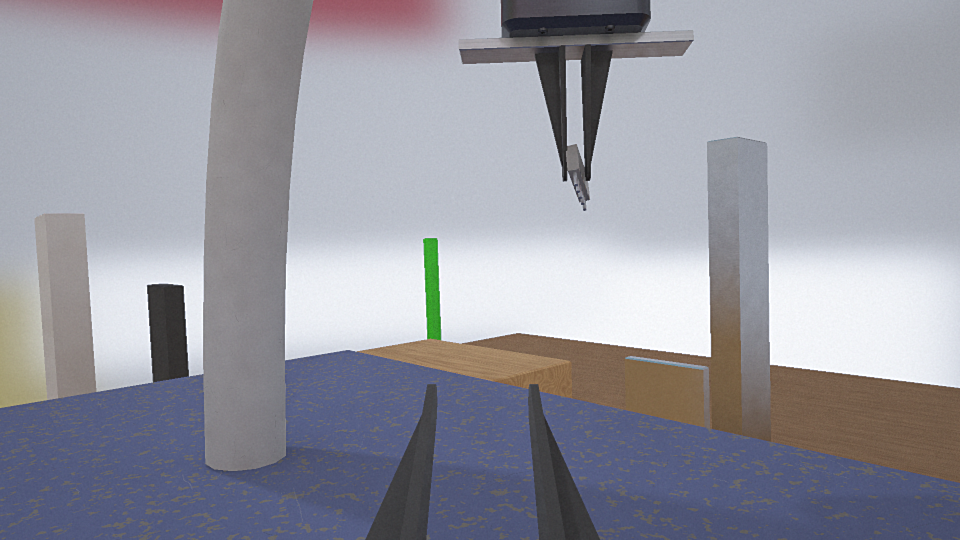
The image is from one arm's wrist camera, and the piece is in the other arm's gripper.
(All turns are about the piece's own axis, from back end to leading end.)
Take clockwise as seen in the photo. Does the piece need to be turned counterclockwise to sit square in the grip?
No

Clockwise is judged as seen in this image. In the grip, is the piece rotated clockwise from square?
No
